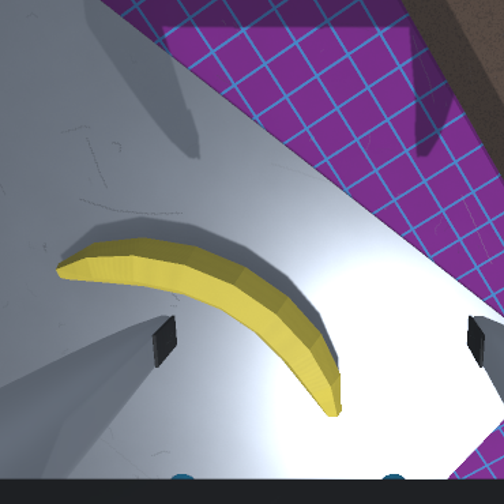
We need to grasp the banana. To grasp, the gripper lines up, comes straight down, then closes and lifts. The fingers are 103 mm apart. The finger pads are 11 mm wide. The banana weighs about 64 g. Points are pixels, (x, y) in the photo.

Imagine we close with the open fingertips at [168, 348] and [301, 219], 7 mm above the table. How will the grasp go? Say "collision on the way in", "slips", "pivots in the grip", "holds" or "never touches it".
holds
